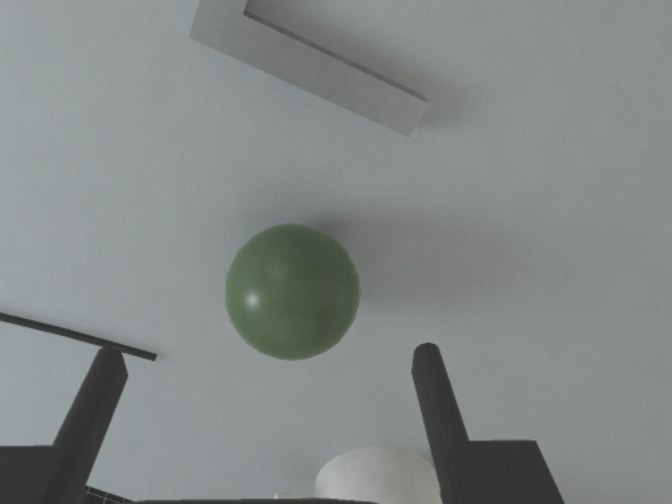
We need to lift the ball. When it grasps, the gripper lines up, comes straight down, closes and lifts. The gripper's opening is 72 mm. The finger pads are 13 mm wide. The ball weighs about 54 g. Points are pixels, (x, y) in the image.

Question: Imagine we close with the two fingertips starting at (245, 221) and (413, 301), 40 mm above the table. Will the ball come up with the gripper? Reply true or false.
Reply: false
